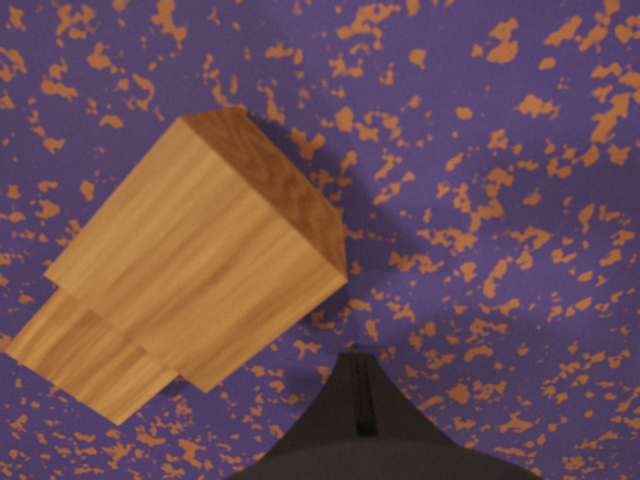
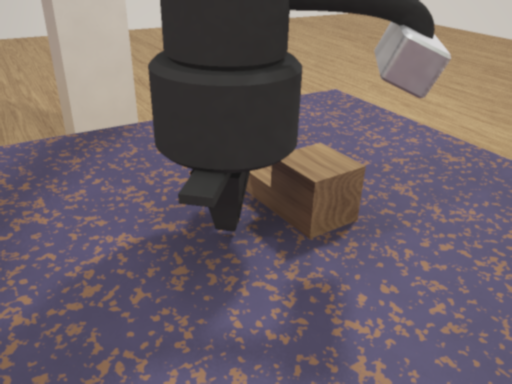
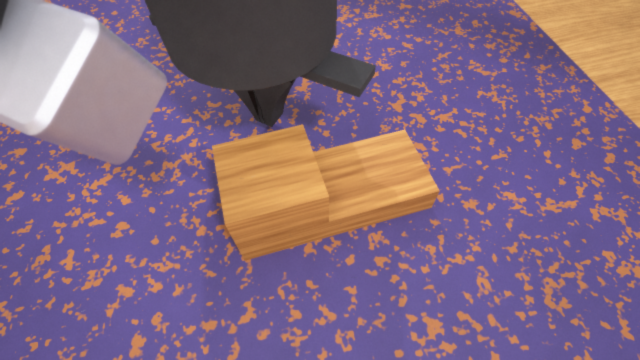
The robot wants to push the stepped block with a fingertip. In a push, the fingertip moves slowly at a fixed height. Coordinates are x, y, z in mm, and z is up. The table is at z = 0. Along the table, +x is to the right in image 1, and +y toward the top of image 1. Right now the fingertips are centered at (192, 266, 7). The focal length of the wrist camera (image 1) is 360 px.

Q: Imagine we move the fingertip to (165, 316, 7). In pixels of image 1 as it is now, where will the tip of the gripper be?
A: (265, 225)

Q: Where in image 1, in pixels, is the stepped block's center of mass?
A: (183, 273)

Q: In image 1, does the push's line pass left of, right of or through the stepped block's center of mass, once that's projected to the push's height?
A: Right of it

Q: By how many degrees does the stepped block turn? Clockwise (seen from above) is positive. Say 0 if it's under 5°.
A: -33

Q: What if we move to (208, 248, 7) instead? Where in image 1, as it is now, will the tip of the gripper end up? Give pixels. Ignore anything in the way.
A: (397, 404)

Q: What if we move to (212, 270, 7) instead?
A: (416, 356)

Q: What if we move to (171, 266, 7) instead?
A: (292, 365)

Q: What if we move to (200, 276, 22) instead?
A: (385, 377)
